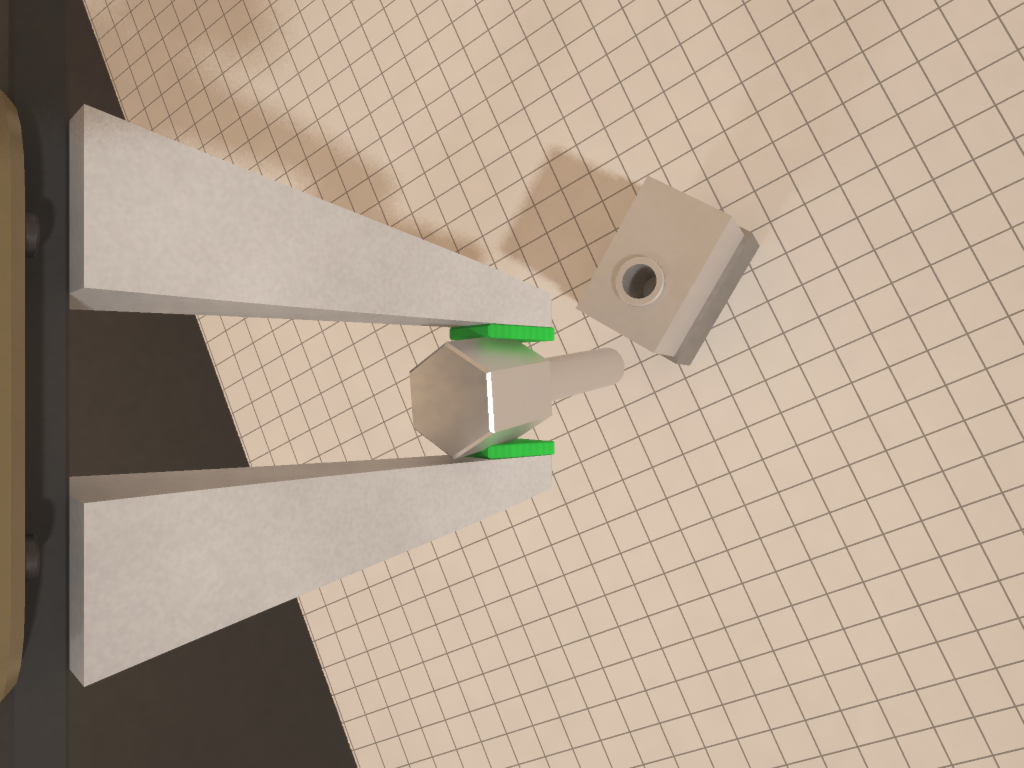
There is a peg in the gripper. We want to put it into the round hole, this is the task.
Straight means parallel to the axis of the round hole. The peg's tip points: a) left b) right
b
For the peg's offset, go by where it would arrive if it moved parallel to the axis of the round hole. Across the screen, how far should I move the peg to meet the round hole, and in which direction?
1 mm to the right
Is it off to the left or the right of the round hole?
left
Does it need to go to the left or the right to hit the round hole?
right
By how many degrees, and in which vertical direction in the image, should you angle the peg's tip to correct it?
7° down
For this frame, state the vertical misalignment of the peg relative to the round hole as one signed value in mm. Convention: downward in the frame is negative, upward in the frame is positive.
-22 mm
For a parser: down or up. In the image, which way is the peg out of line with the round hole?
down
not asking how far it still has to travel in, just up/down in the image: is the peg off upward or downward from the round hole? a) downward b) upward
a
